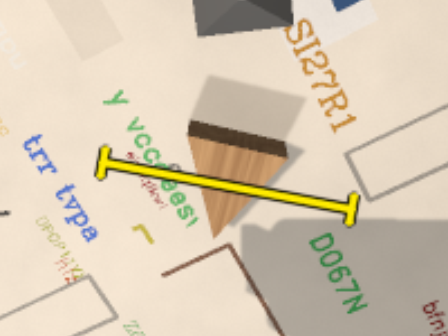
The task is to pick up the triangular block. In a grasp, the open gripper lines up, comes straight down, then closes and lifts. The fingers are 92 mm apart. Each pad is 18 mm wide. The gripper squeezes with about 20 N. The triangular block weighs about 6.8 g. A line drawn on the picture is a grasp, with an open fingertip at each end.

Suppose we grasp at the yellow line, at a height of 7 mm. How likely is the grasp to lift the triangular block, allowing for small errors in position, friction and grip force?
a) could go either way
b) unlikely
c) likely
c
